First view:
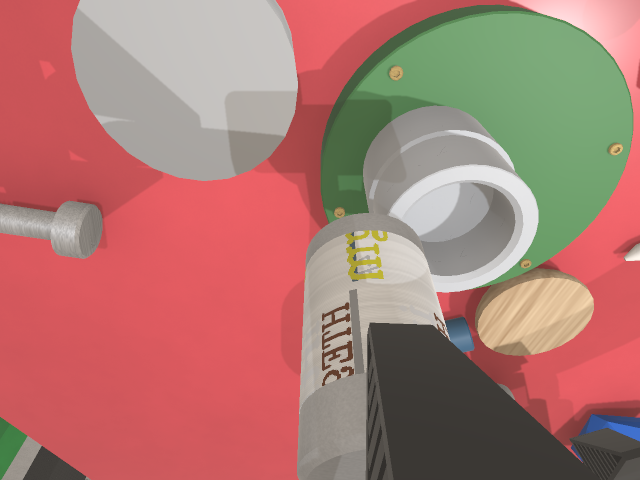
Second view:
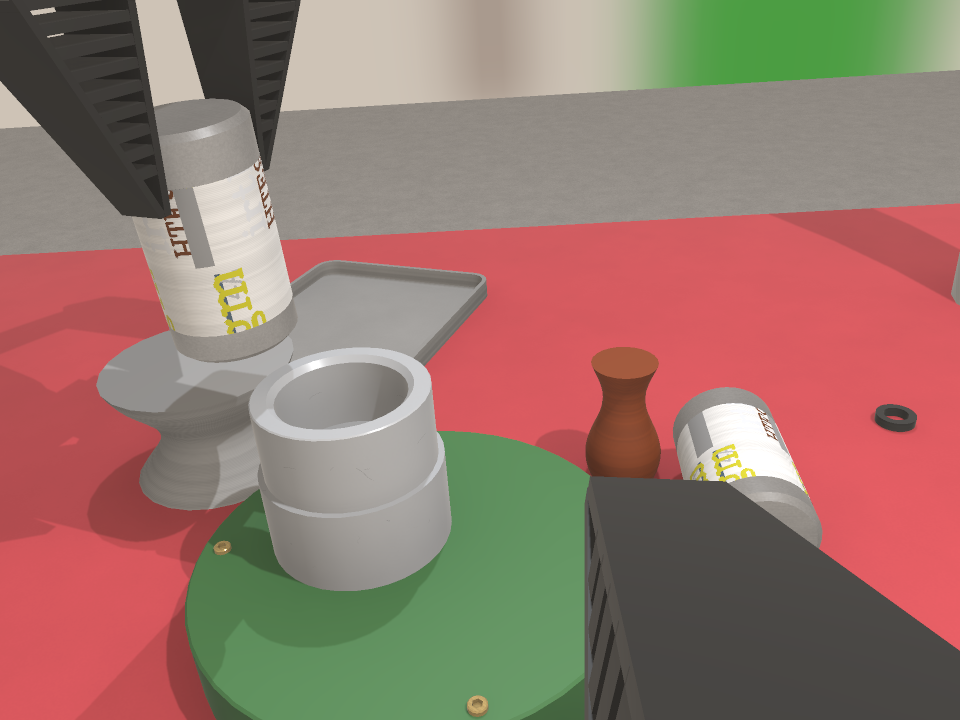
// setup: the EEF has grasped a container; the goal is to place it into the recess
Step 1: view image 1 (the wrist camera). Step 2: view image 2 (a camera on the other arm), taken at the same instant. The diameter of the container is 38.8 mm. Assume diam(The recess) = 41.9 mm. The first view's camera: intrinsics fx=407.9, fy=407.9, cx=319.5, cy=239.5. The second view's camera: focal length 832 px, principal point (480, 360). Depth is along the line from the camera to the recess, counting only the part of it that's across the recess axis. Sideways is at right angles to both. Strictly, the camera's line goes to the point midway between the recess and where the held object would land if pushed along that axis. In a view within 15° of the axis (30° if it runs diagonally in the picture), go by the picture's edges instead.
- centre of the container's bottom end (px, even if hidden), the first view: (363, 256)
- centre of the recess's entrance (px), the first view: (458, 236)
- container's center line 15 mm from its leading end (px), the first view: (367, 288)
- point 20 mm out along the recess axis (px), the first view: (474, 271)
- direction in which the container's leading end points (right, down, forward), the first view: [0.00, -0.64, 0.77]
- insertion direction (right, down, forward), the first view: [0.00, -0.58, 0.81]
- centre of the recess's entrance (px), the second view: (340, 389)
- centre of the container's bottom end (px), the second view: (238, 333)
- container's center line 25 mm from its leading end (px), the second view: (218, 262)
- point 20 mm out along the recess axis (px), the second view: (331, 331)
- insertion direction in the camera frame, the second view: [0.06, 0.88, 0.47]
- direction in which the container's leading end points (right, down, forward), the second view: [0.09, 0.84, 0.53]
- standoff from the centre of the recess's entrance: 1.4 cm
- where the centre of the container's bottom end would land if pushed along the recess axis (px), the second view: (247, 372)
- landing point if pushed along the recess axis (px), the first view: (360, 231)
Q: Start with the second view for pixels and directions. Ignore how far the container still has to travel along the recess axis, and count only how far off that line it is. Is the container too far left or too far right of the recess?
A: left
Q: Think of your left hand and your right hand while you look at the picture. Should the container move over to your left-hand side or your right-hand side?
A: It should move over to the right-hand side.
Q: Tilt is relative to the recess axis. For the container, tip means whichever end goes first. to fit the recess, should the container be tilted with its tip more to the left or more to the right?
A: left
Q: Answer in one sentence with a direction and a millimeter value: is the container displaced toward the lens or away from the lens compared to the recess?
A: It is displaced 23 mm away from the lens.
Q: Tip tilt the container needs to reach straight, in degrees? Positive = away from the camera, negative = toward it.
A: -3.6°
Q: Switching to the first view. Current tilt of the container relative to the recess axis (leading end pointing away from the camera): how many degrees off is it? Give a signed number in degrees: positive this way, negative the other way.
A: -4.1
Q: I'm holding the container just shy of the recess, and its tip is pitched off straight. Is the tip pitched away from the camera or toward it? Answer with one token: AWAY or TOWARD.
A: TOWARD
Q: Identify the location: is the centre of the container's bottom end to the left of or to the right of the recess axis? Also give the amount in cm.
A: left, 3.3 cm
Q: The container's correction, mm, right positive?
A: 33 mm
